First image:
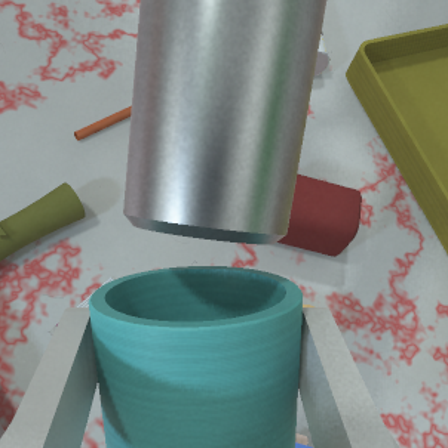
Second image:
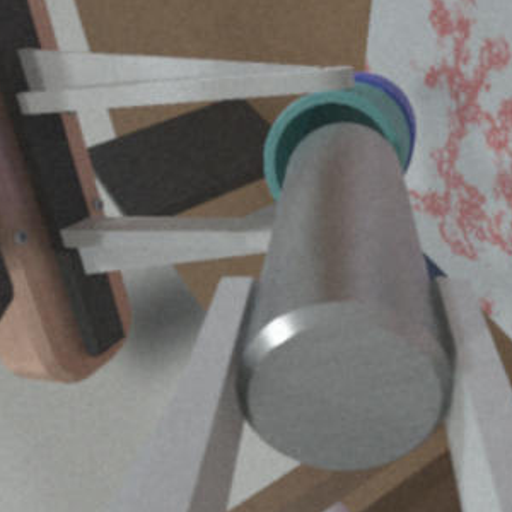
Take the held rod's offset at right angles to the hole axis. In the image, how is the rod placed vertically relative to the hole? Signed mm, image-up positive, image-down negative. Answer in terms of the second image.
-1.4 mm

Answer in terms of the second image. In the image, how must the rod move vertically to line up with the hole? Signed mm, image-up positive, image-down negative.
+1.4 mm

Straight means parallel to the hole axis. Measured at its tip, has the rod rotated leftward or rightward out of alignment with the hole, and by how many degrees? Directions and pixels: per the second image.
Leftward, 8°

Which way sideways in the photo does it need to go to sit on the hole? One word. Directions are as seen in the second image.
left

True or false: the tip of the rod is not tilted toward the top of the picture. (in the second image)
False

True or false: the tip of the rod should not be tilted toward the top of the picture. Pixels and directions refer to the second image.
True

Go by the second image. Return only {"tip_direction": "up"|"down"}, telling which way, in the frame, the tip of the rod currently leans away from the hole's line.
{"tip_direction": "up"}
